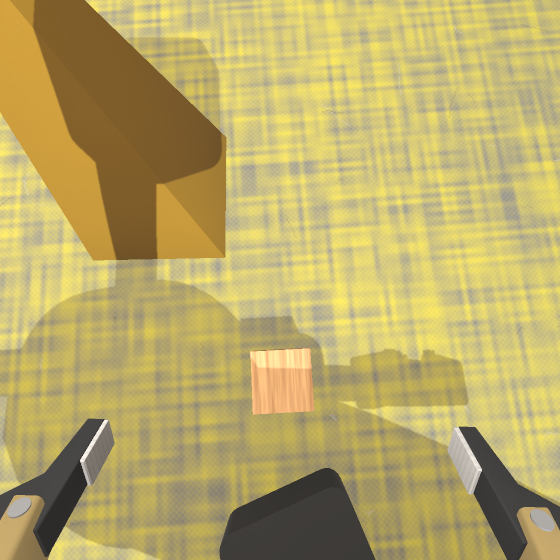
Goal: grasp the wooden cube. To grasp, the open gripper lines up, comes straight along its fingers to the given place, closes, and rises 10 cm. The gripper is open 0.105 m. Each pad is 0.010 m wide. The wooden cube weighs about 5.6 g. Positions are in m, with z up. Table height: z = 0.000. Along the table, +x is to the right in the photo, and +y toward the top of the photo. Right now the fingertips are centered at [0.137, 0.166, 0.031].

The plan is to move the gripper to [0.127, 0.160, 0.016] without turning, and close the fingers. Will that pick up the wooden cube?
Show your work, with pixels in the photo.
Open fingertips: [101, 440] and [402, 447]
Their height above the table: 0.016 m
Way in: clear.
Between the pads: nothing. They close 0.012 m short of it.
Answer: No
